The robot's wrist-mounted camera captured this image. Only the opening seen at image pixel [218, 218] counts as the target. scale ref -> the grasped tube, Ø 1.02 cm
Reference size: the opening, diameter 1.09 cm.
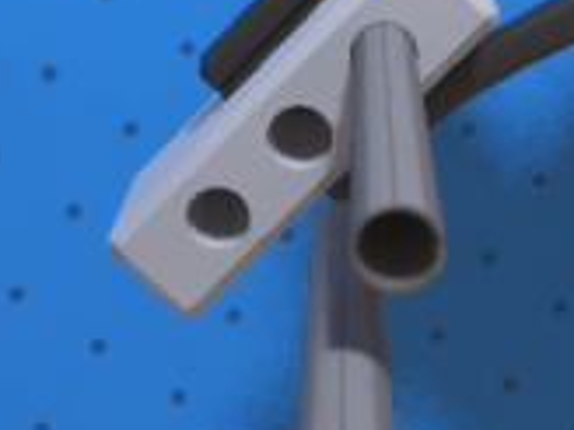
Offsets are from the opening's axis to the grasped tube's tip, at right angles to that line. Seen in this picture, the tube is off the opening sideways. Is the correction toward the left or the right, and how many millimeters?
Toward the left, 20.8 mm

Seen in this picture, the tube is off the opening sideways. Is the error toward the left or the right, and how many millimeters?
Toward the right, 20.8 mm

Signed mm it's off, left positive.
-20.8 mm

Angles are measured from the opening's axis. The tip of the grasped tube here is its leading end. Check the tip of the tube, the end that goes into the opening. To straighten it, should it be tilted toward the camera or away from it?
Toward the camera
